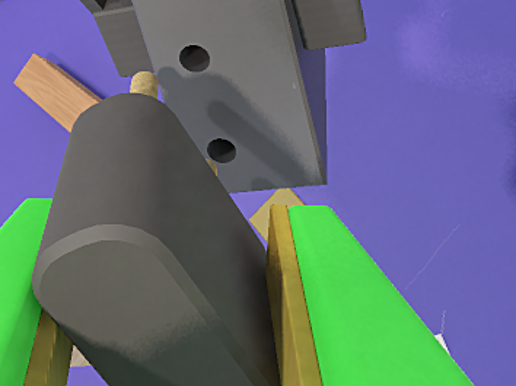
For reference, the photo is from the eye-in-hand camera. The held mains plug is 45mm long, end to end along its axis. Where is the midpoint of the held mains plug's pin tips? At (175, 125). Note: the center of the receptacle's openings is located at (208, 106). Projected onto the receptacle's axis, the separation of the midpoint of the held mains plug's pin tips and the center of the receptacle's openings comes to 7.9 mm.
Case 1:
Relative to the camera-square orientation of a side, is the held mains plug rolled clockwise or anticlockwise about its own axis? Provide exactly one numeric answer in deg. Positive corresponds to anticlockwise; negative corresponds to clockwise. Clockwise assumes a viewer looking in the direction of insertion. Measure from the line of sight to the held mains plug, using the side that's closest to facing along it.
32

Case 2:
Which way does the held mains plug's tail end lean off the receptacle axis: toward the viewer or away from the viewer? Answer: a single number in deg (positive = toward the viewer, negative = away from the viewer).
4

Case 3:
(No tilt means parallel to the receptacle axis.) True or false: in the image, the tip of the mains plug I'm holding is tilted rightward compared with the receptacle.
False

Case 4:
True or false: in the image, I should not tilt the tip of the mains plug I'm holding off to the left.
True

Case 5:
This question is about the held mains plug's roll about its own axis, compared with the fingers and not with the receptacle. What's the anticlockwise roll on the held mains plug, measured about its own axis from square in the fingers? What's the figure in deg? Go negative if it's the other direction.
31

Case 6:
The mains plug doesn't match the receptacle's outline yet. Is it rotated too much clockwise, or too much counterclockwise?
It's rotated too much counterclockwise.

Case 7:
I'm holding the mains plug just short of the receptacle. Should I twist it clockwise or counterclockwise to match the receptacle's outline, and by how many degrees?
Clockwise, 15 degrees.
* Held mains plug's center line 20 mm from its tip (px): (172, 207)
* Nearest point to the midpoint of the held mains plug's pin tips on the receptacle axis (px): (201, 133)
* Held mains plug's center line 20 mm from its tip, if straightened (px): (147, 209)
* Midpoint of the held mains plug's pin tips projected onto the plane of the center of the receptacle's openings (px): (183, 99)
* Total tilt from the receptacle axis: 10 degrees
